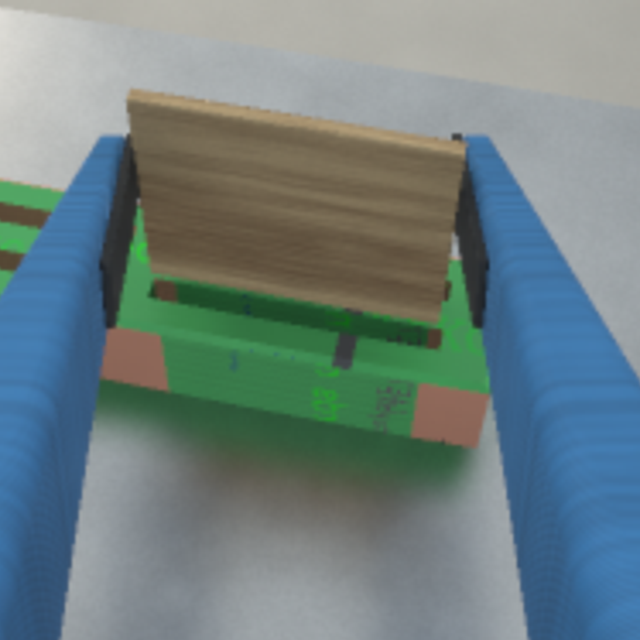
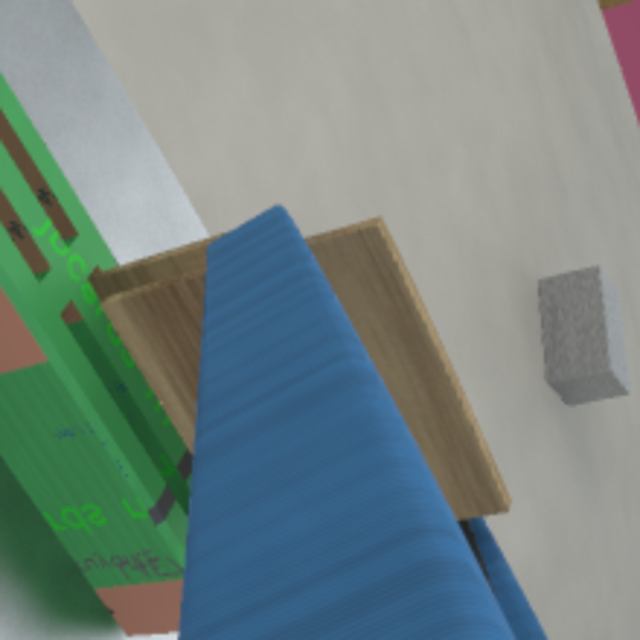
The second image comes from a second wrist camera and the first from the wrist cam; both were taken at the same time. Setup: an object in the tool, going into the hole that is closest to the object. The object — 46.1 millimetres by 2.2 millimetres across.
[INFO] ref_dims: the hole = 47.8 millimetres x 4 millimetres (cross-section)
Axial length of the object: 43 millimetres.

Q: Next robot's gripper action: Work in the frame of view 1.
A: It's lined up and straight, so guide it straight in.
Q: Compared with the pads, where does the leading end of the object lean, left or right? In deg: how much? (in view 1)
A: 0 degrees
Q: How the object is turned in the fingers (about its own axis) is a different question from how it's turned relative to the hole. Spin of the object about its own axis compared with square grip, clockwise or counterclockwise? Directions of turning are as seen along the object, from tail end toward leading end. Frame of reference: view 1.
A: clockwise
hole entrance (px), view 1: [294, 314]
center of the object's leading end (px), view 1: [294, 293]
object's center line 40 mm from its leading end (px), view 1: [294, 131]
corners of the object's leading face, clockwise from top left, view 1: [154, 262], [440, 312], [438, 324], [150, 273]
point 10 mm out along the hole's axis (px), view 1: [294, 279]
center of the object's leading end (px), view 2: [181, 430]
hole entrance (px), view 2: [147, 437]
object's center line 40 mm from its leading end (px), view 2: [434, 376]
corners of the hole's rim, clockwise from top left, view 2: [71, 299], [223, 544], [215, 562], [59, 314]
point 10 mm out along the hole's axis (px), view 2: [203, 425]
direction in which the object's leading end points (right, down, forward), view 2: [-0.74, 0.18, 0.65]
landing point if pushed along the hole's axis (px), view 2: [147, 437]
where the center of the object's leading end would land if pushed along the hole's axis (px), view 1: [294, 314]
